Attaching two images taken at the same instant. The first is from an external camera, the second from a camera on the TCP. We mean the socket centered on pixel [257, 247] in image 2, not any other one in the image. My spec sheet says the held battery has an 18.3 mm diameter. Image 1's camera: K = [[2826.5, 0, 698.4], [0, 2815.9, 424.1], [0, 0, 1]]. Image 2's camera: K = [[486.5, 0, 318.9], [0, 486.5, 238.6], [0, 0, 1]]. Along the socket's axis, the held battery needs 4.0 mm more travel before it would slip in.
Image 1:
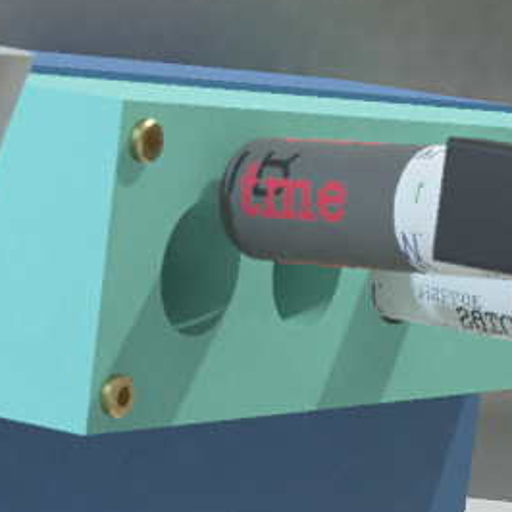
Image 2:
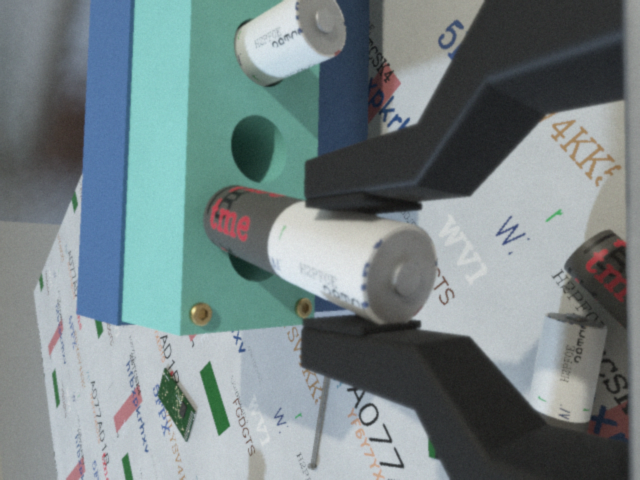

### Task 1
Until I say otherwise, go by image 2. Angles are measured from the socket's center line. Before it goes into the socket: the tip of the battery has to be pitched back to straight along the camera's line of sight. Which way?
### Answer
Toward the lens

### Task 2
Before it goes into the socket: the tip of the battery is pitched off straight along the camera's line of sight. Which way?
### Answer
Away from the lens

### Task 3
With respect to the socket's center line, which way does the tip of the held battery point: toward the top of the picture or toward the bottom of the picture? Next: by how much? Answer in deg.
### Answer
up, 12°

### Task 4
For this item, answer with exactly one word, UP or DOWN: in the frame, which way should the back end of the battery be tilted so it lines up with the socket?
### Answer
UP

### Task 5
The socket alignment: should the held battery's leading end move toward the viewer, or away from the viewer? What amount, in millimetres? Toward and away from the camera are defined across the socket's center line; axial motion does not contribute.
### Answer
away, 10.1 mm
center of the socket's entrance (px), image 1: [201, 268]
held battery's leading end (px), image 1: [262, 198]
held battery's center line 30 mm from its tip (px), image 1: [412, 208]
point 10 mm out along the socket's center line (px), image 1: [258, 279]
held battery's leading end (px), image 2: [233, 217]
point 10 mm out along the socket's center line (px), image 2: [278, 247]
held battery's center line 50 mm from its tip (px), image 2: [347, 257]
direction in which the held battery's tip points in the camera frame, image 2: [-0.58, -0.19, 0.79]
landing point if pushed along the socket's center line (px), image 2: [226, 218]
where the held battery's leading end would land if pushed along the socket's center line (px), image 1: [239, 194]
